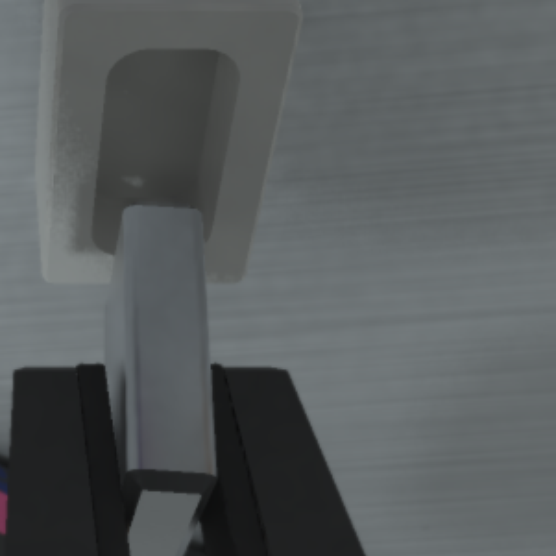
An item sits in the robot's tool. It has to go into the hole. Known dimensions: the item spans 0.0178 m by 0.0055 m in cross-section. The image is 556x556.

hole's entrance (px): (161, 160)
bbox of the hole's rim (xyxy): [91, 48, 239, 257]
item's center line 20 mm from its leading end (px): (156, 527)

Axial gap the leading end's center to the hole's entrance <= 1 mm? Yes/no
no
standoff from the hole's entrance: 5.1 mm
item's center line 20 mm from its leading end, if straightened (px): (188, 497)
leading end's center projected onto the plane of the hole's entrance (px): (141, 207)

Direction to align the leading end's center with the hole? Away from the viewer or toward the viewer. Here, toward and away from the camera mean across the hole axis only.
toward

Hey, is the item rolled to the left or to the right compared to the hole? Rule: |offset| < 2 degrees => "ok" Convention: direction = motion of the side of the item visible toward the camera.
ok

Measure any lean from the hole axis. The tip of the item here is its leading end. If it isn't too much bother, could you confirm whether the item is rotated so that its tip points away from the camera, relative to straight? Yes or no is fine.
No

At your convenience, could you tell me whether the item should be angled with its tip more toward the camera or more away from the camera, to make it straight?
Away

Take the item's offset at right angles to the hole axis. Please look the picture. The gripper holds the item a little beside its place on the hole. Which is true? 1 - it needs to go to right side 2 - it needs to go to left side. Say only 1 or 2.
1

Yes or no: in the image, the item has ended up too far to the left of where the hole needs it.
Yes

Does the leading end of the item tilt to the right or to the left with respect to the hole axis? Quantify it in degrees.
right, 7 degrees

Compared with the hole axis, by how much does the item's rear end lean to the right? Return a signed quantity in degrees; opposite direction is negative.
-7
